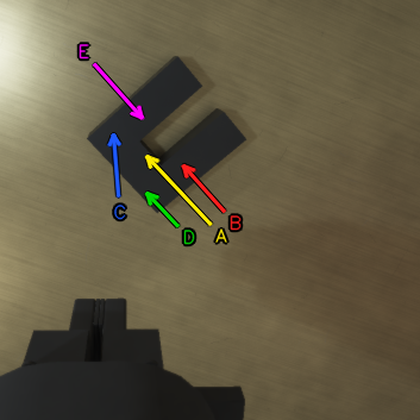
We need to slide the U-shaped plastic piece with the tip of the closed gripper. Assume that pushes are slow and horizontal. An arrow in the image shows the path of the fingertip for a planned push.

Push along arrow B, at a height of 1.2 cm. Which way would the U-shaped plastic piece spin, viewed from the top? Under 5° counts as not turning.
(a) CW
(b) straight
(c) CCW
b
